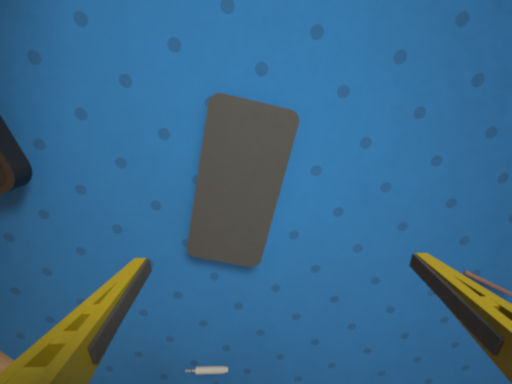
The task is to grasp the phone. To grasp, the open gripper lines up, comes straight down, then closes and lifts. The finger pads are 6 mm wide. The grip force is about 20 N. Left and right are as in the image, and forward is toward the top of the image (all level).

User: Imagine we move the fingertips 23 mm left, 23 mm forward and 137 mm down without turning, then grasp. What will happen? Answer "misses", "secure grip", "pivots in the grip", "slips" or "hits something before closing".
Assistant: secure grip
